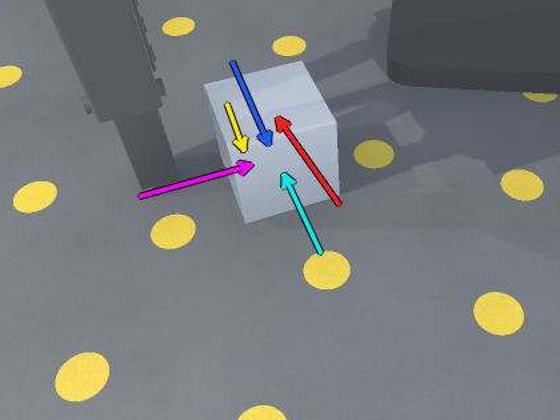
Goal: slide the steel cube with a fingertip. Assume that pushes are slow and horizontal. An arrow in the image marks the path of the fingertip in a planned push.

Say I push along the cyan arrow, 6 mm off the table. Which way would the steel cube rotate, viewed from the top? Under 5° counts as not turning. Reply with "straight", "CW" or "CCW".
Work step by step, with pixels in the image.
The push goes from (320, 252) to (284, 175).
In the image, it goes mostly up.
The center of mass is at (273, 141). Projected to the push's height, it's at (276, 162).
The push's line passes through the center of mass.
Pushing up, through the center of mass, slides it with almost no turn.
Answer: straight
